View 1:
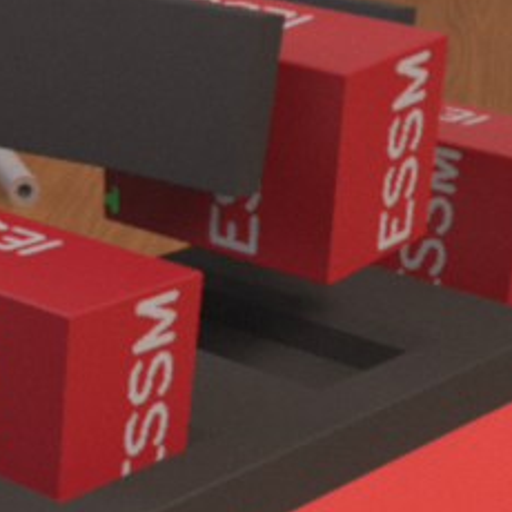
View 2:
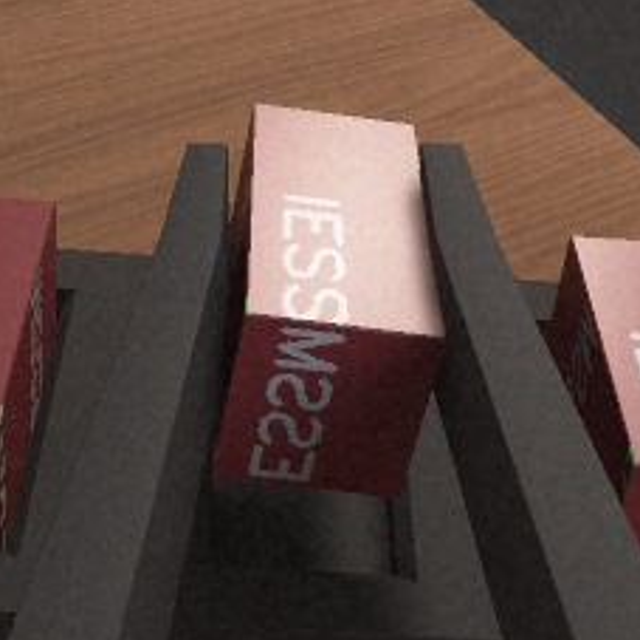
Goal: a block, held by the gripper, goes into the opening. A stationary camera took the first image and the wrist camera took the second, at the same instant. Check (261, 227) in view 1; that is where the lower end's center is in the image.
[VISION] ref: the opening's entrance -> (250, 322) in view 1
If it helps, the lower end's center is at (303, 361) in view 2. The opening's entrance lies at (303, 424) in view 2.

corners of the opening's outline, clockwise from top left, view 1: (90, 306), (195, 271), (416, 339), (314, 382)
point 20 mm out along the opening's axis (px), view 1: (267, 176)
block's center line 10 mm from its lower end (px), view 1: (266, 154)
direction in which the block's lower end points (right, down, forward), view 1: [0.02, 0.84, 0.54]
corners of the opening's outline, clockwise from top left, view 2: (225, 309), (380, 320), (400, 565), (207, 553)
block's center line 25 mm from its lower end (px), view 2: (338, 215)
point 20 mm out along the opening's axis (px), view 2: (316, 316)
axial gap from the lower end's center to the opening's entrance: 0.0127 m
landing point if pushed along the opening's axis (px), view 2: (295, 428)
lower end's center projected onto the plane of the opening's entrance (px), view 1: (251, 319)
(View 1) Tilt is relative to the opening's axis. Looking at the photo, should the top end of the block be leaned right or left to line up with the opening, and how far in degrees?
Right, 3°
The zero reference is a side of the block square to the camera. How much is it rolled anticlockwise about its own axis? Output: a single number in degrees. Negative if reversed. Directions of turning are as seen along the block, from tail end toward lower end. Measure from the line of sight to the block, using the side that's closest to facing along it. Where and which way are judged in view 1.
-35
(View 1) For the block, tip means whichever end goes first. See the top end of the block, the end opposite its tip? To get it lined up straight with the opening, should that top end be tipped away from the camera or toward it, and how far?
Away from the camera, 4 degrees.
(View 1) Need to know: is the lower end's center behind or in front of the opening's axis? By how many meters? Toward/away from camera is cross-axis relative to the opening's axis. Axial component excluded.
behind, 0.0013 m
